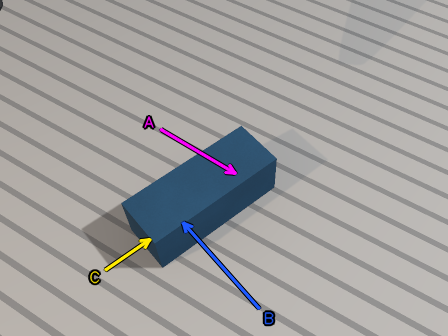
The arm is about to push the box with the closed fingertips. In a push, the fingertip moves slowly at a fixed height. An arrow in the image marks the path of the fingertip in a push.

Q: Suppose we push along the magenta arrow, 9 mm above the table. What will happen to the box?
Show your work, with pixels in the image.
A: The push goes from (161, 129) to (234, 173).
In the image, it goes mostly right.
The center of mass is at (203, 194). Projected to the push's height, it's at (203, 199).
The push's line passes above the center of mass.
Pushing right, above the center of mass, turns it clockwise.
Answer: It slides, and turns clockwise by about 20° (seen from above).
